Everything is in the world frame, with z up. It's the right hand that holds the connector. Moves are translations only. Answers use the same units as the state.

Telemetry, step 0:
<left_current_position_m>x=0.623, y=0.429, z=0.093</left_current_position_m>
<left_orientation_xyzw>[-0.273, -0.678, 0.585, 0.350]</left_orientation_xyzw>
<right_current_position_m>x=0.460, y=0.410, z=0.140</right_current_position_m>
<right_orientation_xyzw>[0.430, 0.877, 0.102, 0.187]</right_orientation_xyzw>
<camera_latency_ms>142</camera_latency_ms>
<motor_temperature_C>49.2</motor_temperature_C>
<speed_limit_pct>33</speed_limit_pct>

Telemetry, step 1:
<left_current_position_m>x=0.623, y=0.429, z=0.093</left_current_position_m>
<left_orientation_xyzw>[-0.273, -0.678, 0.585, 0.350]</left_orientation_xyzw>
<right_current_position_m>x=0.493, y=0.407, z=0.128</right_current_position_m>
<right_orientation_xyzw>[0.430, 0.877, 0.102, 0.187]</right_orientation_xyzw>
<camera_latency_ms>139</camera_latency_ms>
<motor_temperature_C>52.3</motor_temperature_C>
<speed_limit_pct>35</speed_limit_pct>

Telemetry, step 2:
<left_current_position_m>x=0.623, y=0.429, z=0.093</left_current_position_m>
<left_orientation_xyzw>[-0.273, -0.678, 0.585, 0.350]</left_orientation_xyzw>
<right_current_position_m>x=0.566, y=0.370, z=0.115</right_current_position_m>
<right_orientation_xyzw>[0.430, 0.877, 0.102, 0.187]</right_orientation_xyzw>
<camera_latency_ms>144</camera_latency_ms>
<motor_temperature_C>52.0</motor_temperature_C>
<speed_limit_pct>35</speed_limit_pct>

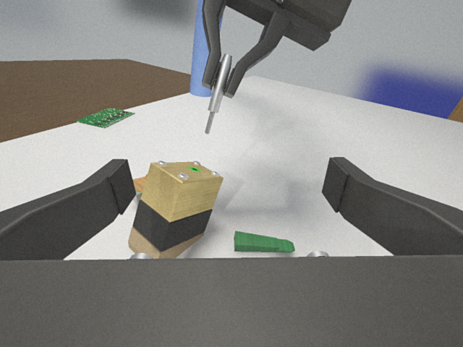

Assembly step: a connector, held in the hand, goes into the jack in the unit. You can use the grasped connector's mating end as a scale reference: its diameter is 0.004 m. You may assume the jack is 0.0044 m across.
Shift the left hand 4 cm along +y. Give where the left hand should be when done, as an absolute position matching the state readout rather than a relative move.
x=0.623, y=0.469, z=0.093
